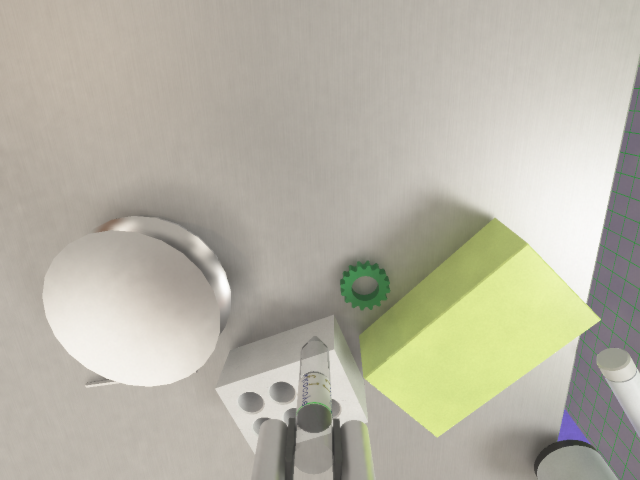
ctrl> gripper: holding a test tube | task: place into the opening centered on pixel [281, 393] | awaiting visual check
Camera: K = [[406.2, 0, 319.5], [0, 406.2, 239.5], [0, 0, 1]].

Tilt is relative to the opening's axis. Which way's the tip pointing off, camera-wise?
Away from the camera.
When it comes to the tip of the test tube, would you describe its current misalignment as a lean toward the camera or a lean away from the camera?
Away
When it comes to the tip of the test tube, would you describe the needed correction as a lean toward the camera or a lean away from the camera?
Toward
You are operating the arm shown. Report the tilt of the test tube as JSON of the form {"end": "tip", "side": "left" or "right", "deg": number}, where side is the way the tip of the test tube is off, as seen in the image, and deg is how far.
{"end": "tip", "side": "left", "deg": 1.7}
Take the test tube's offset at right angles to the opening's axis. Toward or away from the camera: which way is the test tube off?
Toward the camera
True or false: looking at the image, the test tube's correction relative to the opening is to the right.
False
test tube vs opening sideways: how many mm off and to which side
13 mm, right
